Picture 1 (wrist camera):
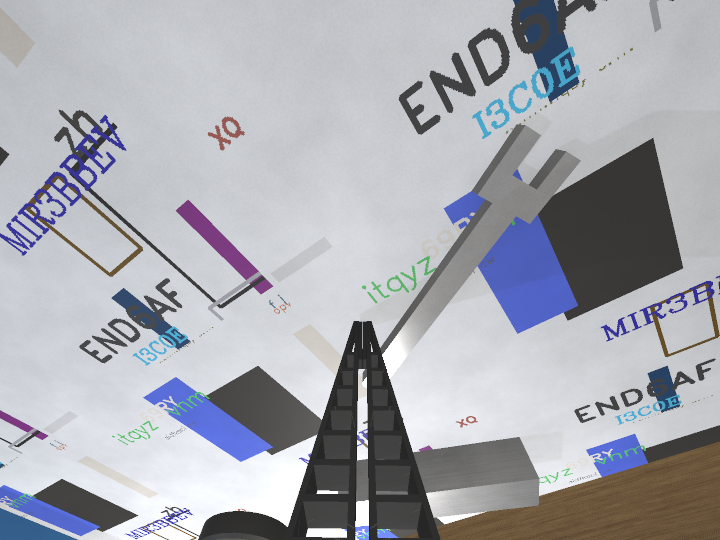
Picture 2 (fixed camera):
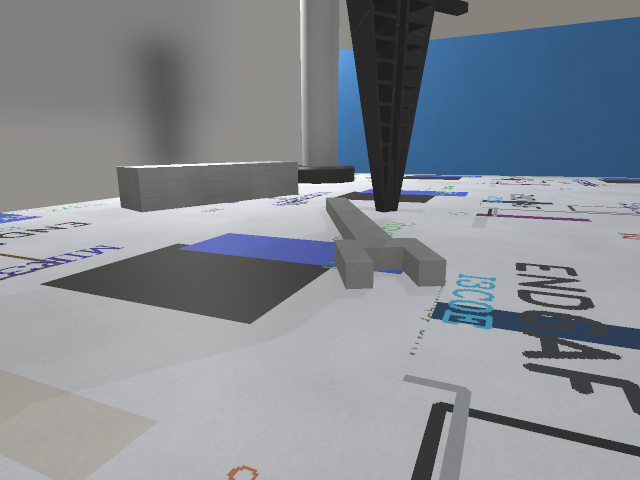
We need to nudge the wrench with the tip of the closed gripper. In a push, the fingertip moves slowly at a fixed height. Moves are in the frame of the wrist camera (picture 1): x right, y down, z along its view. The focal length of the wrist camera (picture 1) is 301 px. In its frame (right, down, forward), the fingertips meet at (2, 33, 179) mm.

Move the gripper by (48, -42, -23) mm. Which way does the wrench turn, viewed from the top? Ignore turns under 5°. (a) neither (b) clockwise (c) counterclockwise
a
